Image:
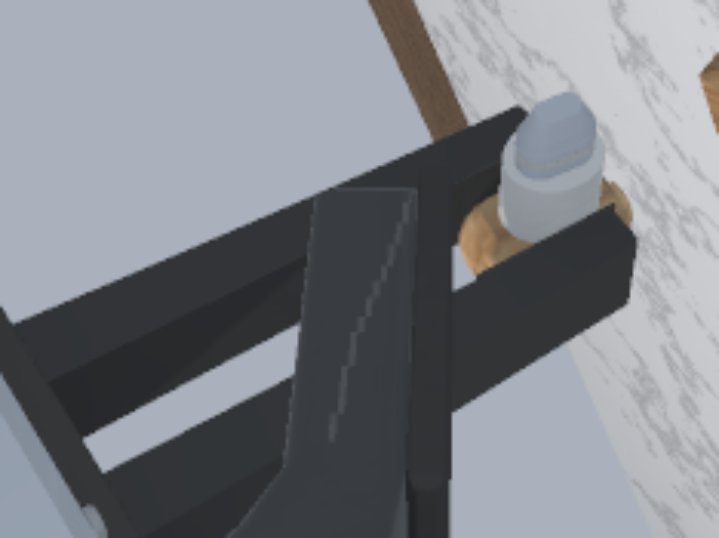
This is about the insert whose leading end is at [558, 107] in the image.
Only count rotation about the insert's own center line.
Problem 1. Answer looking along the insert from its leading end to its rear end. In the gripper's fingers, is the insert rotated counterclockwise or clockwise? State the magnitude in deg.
5.1 deg clockwise
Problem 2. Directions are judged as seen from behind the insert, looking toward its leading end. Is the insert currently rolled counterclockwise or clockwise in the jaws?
Counterclockwise
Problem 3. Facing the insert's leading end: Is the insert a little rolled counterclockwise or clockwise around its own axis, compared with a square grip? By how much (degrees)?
5.1 deg clockwise
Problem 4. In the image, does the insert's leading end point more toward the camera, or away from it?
Toward
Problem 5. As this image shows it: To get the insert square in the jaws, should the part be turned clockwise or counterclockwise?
Counterclockwise
